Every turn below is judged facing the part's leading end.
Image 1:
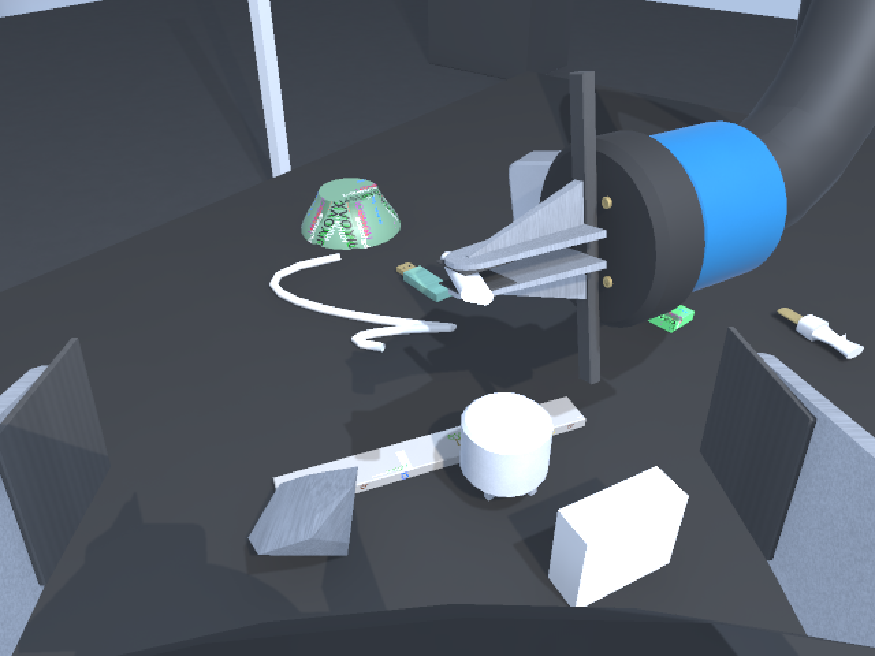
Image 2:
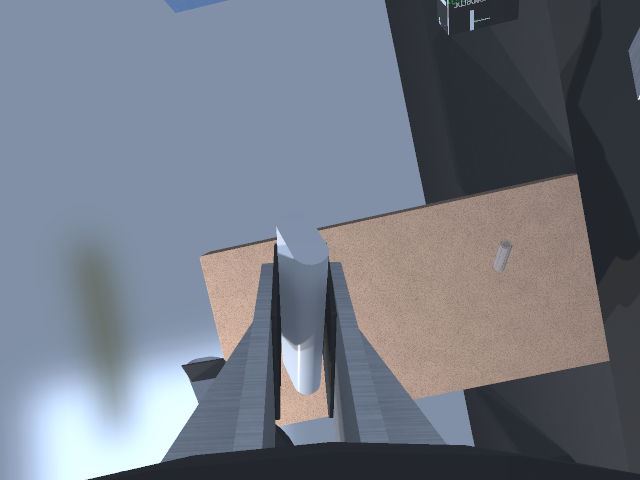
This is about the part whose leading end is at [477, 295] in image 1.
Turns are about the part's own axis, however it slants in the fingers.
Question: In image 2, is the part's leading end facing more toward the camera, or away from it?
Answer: away
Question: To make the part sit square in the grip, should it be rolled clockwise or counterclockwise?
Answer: counterclockwise
